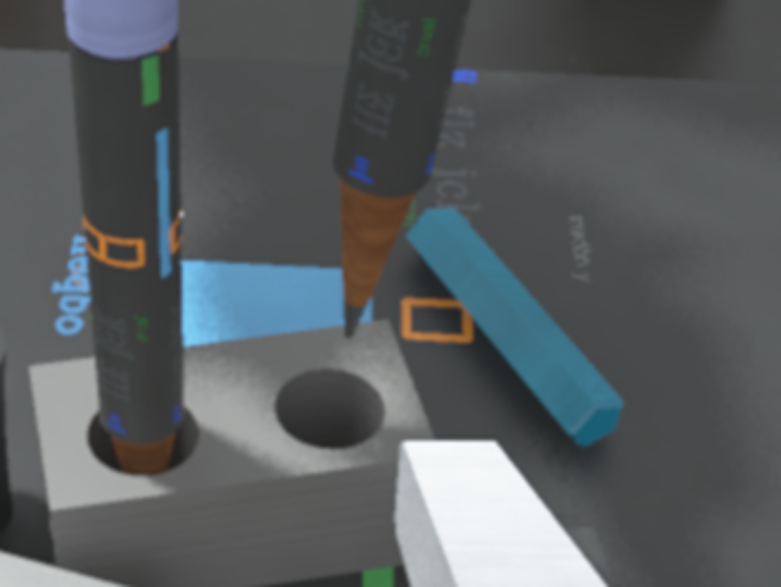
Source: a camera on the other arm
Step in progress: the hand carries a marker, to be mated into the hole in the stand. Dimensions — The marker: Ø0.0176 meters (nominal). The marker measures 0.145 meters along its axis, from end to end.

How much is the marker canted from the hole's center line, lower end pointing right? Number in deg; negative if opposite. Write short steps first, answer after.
Lower end at (348, 335)
50 mm back along its center line: (389, 128)
If it were straight, that would be at (370, 126)
The difference has a component of 19.3 px right
At about 5.82 px/mm, that's 19.3 / 5.82 = 3.3 mm
Its tail end leans asin(3.3 / 50) = 4° that way, so its lower end points left
=> -4
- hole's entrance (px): (329, 408)
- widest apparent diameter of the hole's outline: 111 px
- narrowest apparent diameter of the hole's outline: 80 px
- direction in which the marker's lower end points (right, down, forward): [-0.06, 0.64, 0.76]
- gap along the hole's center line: 23.5 mm
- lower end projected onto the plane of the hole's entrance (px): (340, 416)
